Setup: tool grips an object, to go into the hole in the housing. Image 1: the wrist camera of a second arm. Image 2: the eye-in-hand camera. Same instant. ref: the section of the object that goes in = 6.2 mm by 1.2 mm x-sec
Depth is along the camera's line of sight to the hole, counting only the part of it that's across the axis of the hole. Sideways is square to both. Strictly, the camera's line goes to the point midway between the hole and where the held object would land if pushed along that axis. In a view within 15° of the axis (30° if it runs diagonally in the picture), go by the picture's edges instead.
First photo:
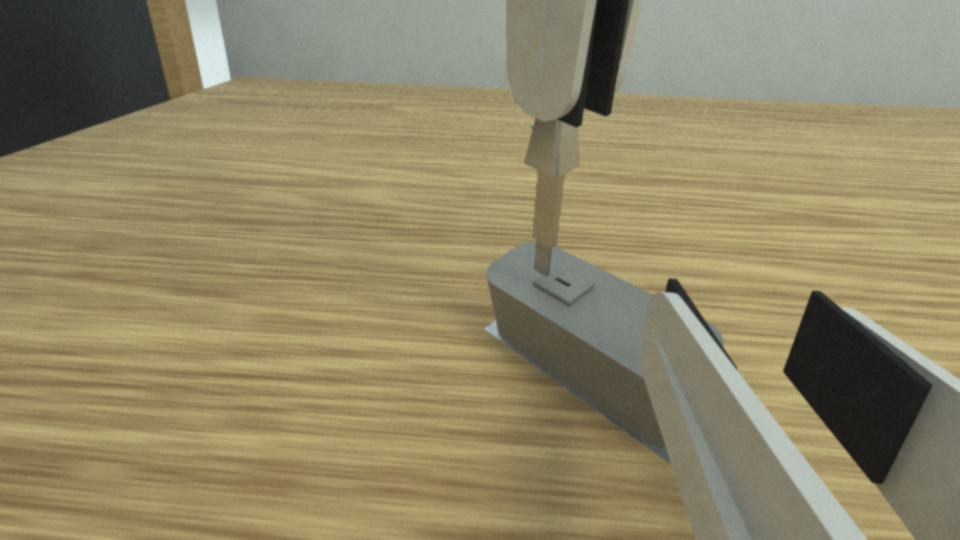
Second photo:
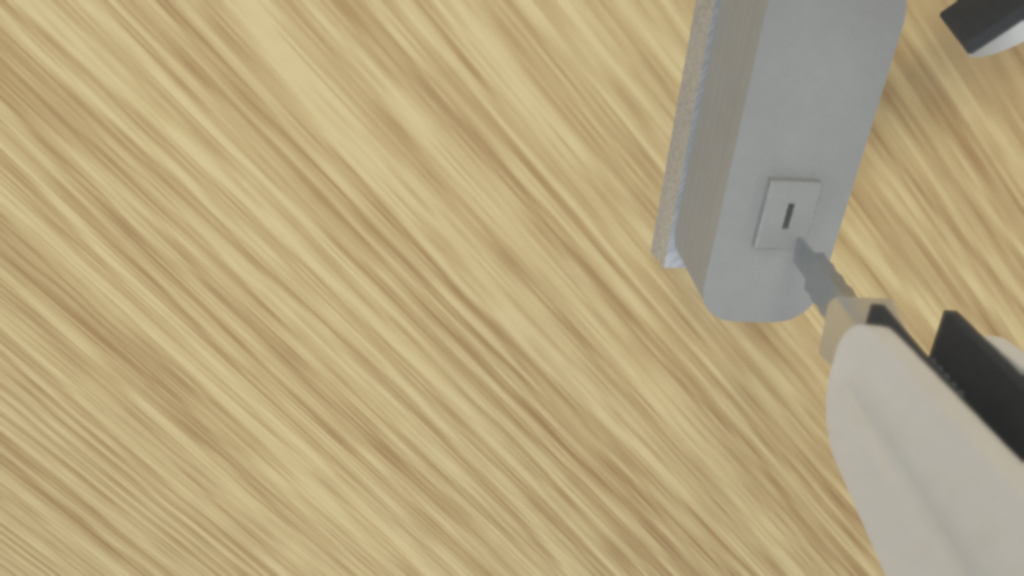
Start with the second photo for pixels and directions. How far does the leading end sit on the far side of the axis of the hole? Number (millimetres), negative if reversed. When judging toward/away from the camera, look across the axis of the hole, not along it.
+7.0
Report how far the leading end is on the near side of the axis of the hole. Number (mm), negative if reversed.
-7.0
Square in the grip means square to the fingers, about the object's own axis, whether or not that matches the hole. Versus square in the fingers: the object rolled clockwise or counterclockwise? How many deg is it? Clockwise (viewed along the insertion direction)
2.8° counterclockwise
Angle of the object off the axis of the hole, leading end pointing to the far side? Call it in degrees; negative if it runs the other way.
+10.1
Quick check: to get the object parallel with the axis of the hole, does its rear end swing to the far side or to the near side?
Far side
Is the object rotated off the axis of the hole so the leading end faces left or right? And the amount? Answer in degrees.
0.8° right
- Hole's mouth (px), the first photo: (562, 281)
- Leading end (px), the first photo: (541, 272)
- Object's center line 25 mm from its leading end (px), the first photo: (547, 210)
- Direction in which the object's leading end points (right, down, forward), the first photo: [-0.01, 0.79, 0.61]
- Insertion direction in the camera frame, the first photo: [0.17, 0.78, 0.60]
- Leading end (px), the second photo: (797, 248)
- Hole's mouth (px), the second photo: (788, 216)
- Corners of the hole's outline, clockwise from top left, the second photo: (789, 203), (795, 204), (788, 229), (782, 229)
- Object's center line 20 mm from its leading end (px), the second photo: (823, 283)
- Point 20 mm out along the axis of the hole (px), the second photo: (823, 259)
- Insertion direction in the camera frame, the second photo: [-0.08, -0.51, 0.85]
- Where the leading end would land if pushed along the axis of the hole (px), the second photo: (793, 243)
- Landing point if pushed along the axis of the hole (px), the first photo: (542, 278)
